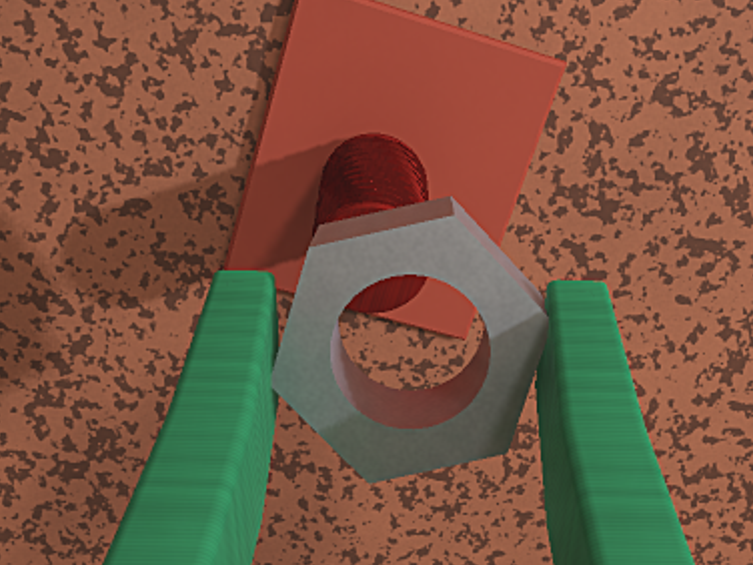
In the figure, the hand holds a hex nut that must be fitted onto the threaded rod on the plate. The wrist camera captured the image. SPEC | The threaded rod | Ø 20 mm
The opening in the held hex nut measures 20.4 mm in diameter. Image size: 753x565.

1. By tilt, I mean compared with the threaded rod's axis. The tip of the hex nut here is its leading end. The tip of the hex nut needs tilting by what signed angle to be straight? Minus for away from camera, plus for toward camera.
+12.2°
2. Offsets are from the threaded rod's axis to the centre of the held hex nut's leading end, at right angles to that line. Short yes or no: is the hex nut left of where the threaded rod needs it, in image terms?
No
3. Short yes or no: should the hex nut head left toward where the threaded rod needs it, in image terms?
Yes
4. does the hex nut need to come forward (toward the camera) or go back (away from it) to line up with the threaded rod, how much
back, 2.3 mm
